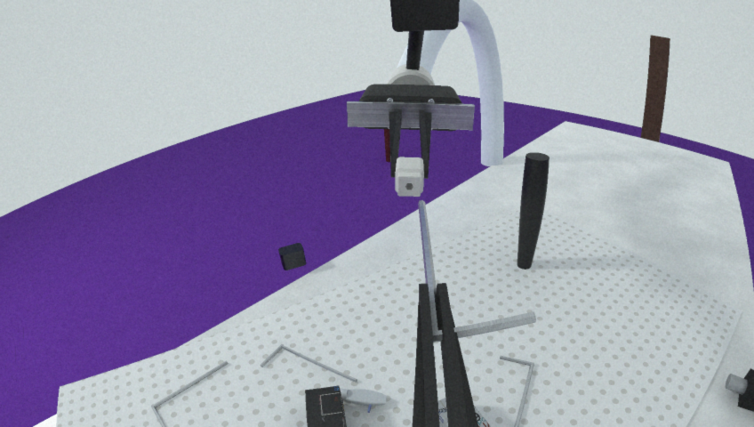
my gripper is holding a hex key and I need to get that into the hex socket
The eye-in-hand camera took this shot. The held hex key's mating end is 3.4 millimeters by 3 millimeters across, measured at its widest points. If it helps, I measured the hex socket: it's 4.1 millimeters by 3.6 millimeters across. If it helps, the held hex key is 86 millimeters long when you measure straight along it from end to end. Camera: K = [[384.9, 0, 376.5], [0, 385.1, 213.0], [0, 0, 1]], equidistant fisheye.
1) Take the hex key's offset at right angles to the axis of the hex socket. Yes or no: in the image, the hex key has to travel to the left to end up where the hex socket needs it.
Yes

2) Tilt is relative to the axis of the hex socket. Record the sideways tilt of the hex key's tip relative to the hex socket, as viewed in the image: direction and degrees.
Left, 2.2°

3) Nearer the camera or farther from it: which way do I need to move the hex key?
Nearer the camera.

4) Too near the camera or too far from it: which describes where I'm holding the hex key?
Too far from it.
